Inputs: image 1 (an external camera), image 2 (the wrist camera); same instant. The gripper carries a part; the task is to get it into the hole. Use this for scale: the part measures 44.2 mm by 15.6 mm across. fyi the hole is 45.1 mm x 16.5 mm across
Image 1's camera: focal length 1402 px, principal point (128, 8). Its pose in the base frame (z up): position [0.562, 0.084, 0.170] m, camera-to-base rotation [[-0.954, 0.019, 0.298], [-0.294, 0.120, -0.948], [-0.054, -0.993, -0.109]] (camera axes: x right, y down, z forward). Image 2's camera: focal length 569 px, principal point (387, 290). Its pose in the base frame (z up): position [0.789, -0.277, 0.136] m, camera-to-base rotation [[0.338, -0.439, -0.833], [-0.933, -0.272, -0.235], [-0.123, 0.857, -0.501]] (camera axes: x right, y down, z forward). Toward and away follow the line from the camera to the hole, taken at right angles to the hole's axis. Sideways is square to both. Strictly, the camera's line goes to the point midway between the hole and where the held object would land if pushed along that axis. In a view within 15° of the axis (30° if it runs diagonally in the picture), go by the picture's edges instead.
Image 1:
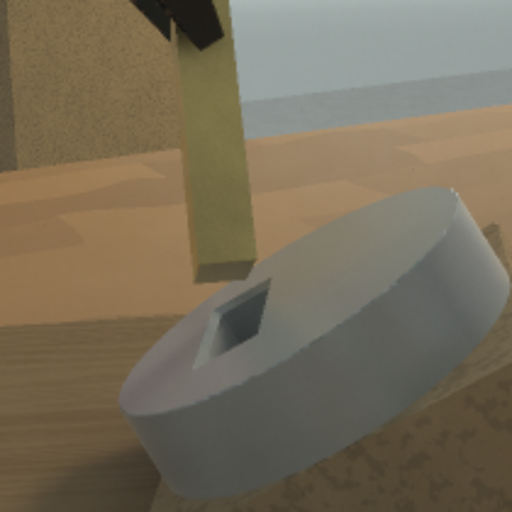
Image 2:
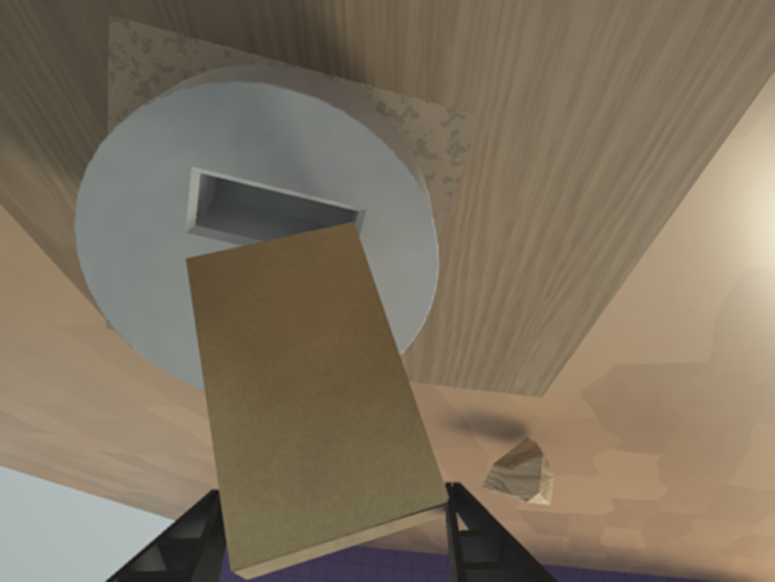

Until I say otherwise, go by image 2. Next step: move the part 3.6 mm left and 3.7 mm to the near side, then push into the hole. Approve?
Not yet. Swing the part's rear end 27° left and 19° to the near side, pivoting on its tip. Roll it 17° clockwise, as seen from its rear end. Then make that move, and slide it straight in.
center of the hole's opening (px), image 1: (233, 321)
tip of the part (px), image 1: (224, 272)
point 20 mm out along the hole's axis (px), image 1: (195, 259)
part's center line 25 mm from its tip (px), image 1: (214, 183)
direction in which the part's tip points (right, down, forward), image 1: [0.08, 0.95, -0.30]
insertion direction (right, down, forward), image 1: [0.53, 0.85, 0.00]
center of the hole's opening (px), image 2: (275, 221)
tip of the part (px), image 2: (275, 255)
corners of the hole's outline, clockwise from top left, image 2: (198, 175), (358, 213), (345, 263), (193, 228)
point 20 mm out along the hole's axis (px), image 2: (262, 252)
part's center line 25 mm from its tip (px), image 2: (295, 334)
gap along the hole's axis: 12.4 mm
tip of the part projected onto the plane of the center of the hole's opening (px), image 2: (282, 236)
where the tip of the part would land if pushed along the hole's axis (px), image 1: (247, 310)
